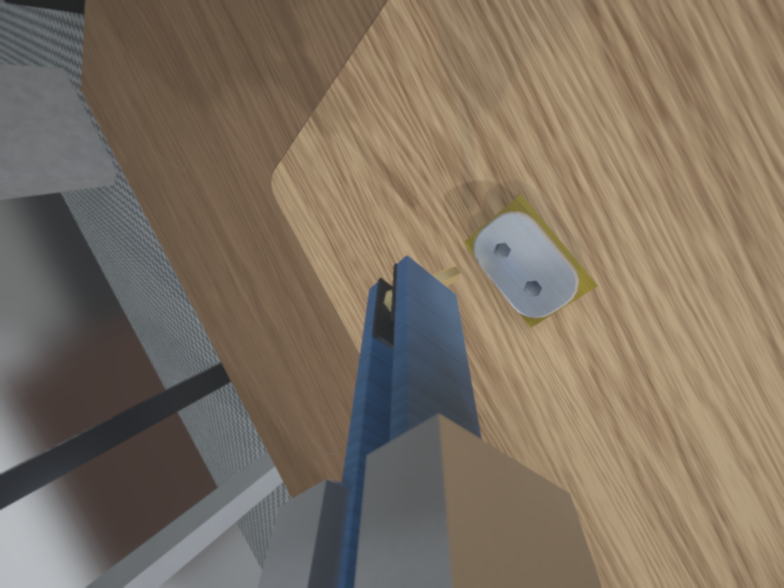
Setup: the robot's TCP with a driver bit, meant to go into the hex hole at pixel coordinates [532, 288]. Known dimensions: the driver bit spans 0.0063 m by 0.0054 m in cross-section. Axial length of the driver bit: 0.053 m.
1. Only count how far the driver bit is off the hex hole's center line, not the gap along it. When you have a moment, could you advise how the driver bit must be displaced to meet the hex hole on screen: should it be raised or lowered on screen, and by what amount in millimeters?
Lowered, 4.0 mm
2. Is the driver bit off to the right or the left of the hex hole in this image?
The left
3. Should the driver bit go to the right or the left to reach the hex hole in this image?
The right
